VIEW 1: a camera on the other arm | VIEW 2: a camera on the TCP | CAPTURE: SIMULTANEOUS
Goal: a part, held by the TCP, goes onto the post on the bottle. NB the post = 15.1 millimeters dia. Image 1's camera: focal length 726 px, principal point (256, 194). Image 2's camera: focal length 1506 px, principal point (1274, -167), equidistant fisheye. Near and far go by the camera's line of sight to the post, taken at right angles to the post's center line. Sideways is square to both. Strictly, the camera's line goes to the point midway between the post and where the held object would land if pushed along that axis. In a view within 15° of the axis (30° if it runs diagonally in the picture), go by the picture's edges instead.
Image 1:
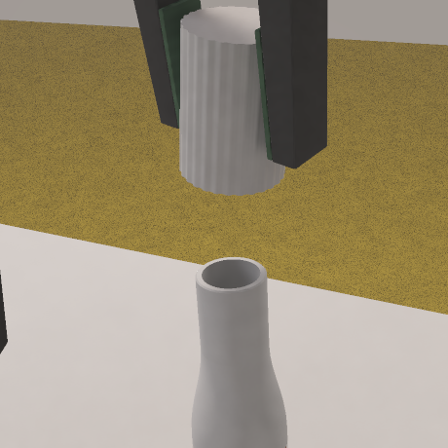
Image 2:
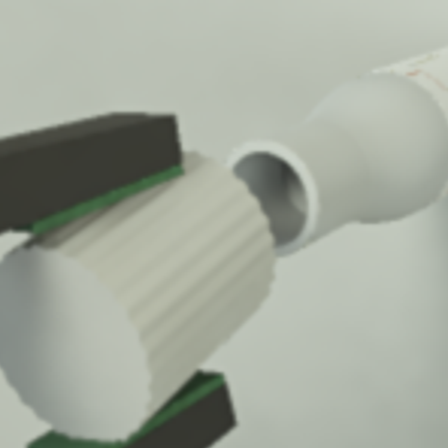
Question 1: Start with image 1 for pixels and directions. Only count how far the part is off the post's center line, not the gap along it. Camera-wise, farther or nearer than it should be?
Farther
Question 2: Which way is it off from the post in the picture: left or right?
Right
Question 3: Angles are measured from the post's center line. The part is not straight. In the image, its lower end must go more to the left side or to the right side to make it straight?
right
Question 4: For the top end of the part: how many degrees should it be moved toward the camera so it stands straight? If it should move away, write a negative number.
-8.1°
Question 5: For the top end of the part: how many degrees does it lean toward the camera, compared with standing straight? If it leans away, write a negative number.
+8.1°
